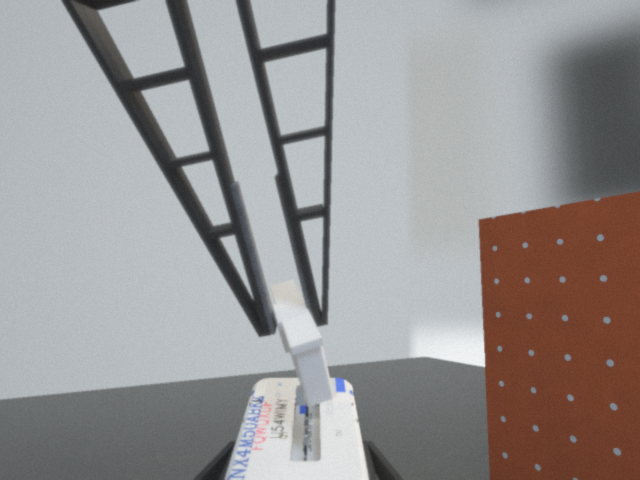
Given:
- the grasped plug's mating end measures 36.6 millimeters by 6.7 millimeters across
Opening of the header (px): [306, 417]
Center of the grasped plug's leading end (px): [306, 362]
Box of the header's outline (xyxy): [288, 385, 321, 461]
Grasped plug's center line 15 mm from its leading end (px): [293, 314]
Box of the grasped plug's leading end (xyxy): [284, 329, 334, 408]
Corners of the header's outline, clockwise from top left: [296, 385], [319, 385], [321, 461], [288, 461]
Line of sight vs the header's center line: 60°
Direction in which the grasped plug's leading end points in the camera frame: [0.21, 0.93, 0.30]
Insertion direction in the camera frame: [0.00, 0.99, 0.13]

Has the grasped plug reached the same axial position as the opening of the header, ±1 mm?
No
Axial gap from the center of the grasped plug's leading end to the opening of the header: 14 mm
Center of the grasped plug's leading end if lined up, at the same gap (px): [306, 367]
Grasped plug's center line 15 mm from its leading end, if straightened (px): [306, 309]
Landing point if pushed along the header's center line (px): [306, 411]

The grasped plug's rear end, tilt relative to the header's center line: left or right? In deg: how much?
Left, 12°

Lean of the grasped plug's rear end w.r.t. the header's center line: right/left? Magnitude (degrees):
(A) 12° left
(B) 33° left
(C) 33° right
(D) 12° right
A

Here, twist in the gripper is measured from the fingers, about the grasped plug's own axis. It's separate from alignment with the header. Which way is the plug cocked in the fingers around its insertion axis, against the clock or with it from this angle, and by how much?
Against the clock, 14°

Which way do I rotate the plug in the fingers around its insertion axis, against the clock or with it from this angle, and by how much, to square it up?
With the clock, 14°

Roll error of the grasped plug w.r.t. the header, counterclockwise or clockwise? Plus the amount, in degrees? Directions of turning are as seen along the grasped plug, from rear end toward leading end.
Counterclockwise, 12°

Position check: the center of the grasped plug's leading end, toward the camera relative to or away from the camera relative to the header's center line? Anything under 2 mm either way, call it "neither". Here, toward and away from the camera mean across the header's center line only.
Away

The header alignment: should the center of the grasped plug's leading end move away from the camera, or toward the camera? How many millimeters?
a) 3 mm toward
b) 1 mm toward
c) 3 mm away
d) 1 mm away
a

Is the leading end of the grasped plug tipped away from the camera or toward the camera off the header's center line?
Away
